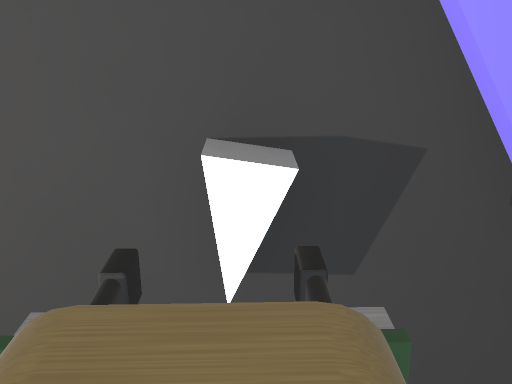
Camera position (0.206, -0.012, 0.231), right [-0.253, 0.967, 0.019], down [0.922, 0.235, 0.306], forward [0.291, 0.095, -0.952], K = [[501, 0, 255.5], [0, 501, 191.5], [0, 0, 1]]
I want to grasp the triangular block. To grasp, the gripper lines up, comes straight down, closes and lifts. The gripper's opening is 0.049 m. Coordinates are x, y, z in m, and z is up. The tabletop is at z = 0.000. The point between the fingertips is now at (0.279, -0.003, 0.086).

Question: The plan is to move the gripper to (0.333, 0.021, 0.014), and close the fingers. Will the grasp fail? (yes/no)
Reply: yes

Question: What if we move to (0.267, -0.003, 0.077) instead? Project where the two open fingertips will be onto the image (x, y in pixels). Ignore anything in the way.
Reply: (152, 229) and (301, 227)

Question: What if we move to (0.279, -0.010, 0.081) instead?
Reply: (122, 259) and (272, 257)
